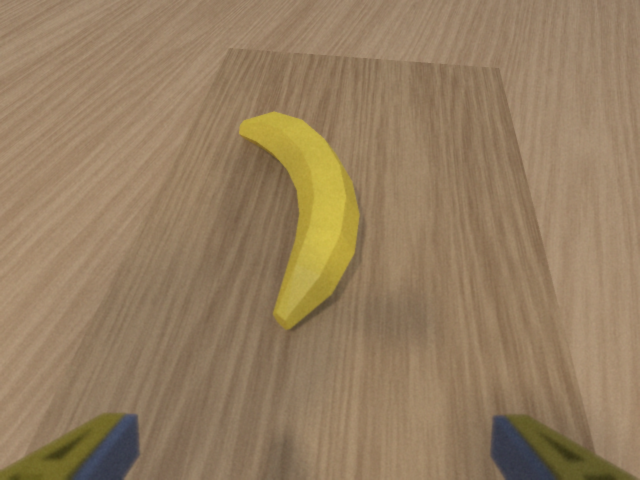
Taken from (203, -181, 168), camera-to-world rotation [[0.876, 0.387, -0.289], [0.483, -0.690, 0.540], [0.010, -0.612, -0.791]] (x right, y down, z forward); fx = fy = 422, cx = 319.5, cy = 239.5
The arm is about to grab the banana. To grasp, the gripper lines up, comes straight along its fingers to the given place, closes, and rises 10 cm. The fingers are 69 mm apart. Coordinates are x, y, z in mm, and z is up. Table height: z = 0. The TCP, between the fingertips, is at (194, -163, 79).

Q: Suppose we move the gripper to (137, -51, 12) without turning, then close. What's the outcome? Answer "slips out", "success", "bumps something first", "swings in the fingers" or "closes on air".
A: success

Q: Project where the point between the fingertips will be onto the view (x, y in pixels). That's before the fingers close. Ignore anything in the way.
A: (326, 199)

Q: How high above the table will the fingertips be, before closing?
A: 12 mm
